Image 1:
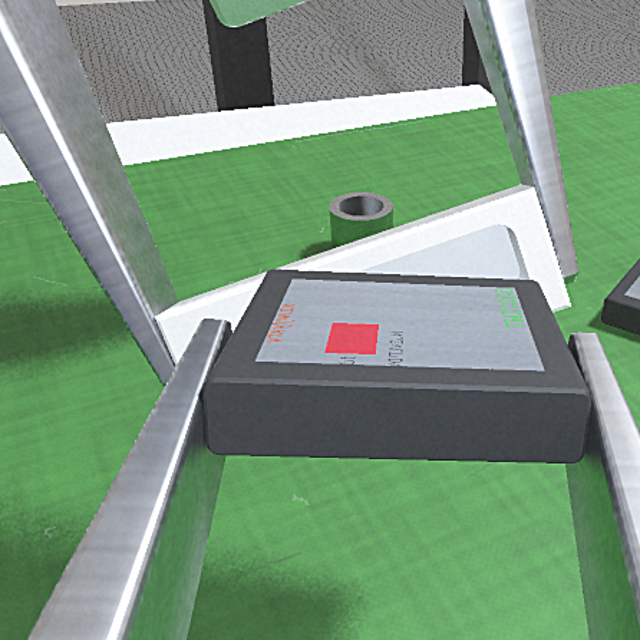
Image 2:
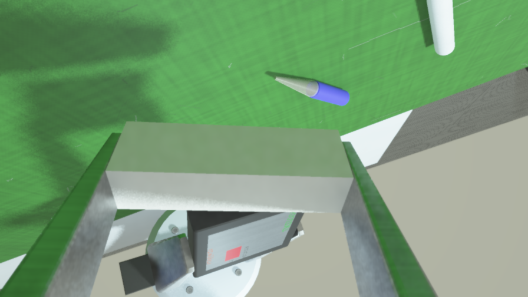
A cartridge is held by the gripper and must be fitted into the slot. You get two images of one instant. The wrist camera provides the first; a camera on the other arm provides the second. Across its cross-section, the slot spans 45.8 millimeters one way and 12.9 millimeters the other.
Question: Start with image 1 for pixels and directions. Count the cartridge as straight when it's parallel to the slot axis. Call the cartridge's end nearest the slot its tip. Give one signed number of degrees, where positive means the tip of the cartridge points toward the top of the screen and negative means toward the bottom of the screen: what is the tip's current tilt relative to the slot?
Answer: 9

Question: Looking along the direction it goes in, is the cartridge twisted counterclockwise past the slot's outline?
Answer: No.

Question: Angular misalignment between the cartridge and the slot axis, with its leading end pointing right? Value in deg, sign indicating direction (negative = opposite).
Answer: 1

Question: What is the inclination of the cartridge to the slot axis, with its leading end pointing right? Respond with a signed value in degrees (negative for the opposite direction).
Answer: 1

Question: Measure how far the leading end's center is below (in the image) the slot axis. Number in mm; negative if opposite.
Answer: -0.9

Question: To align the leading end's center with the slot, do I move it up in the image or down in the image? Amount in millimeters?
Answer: Down, 0.9 mm
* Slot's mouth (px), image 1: (390, 301)
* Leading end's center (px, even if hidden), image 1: (404, 303)
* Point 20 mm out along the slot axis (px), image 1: (388, 325)
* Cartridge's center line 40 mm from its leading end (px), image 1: (399, 419)
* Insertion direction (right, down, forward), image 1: [-0.08, -0.22, 0.97]
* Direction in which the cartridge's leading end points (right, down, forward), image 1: [-0.06, -0.37, 0.93]
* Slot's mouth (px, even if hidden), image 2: (246, 187)
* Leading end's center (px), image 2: (252, 201)
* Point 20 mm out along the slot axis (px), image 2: (243, 224)
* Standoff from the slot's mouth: 6.8 mm
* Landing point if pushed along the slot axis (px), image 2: (254, 187)
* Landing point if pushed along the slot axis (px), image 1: (404, 296)
